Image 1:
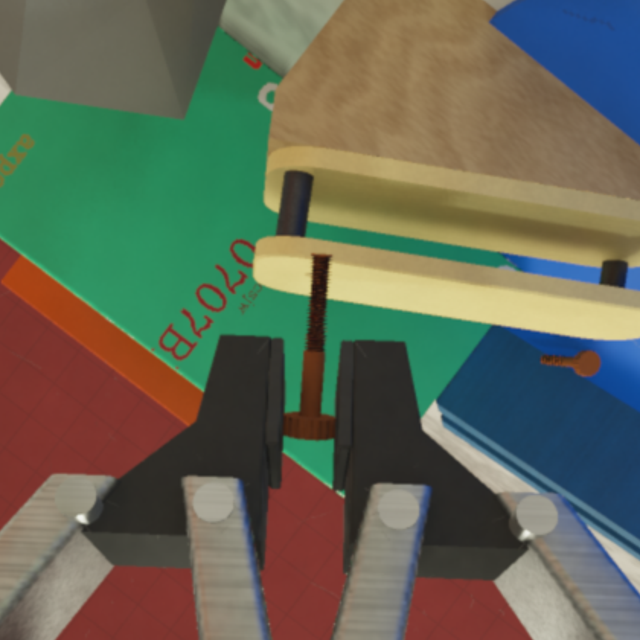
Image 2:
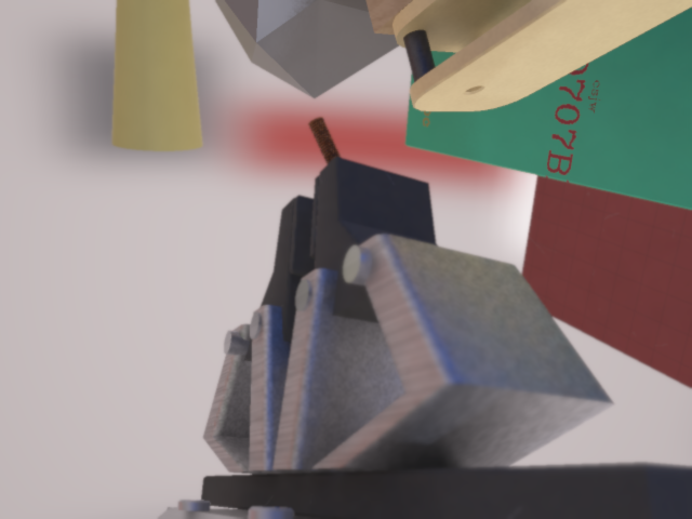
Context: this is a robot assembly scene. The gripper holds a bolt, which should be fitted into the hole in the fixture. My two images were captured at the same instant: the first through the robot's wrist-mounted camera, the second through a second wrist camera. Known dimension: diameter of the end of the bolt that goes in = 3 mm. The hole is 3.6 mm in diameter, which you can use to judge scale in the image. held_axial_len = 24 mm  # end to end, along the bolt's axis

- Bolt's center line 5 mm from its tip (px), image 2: [327, 146]
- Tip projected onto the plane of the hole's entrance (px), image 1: [327, 213]
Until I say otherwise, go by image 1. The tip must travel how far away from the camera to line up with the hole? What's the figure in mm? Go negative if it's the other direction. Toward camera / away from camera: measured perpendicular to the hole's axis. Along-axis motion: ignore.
+39.5
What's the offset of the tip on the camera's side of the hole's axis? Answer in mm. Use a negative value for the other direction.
+39.5
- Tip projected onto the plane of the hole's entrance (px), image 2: [308, 91]
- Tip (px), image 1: [321, 254]
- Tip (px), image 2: [315, 120]
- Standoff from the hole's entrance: 5.3 mm
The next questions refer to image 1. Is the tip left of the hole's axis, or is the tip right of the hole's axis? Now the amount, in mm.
0.3 mm right
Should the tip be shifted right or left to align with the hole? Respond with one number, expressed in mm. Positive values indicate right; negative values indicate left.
-0.3
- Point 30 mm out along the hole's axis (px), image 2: [511, 230]
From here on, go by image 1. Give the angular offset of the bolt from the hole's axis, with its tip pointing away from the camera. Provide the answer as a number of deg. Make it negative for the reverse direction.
-11
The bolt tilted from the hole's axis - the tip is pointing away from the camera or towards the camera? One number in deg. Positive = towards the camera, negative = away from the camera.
+11
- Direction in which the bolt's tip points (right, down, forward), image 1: [0.07, -0.98, -0.19]
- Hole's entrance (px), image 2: [474, 90]
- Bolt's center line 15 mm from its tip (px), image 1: [313, 371]
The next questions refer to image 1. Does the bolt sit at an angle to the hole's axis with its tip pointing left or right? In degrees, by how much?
4° left
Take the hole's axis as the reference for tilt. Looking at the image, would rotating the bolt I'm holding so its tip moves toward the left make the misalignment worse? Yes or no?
Yes
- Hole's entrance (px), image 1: [316, 275]
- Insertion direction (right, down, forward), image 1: [0.14, -0.99, 0.00]
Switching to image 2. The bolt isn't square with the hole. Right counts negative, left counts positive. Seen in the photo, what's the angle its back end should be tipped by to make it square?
11°
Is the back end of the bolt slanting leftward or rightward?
It slants rightward.
